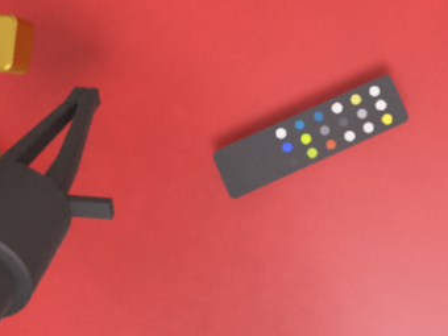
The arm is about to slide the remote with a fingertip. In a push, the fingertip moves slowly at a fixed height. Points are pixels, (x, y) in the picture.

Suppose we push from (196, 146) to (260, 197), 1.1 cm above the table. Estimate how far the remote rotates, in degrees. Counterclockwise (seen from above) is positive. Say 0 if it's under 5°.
27
